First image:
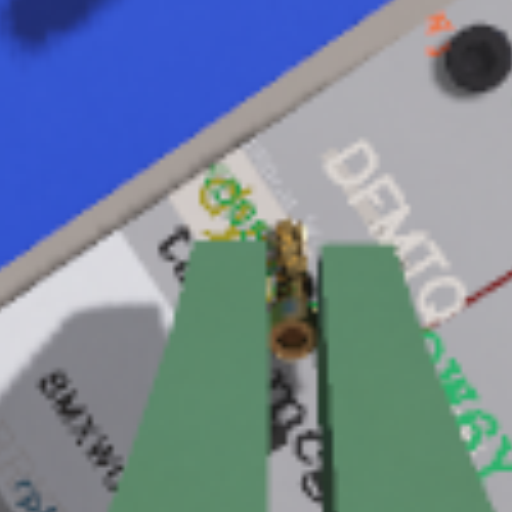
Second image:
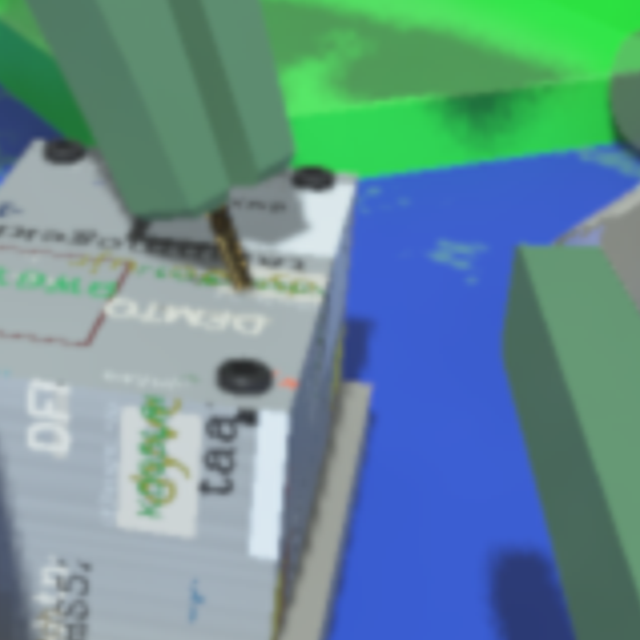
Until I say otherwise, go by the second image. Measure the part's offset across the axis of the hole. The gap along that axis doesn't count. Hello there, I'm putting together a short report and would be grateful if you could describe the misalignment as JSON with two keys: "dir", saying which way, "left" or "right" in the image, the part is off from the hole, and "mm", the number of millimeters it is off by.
{"dir": "right", "mm": 4.2}

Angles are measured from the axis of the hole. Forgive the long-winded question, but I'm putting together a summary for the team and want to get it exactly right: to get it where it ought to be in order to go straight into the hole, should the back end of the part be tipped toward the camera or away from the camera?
Toward

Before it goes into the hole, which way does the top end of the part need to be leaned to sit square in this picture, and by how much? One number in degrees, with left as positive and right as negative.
-22.5°

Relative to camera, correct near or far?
Far

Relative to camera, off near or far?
Near

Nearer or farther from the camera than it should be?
nearer
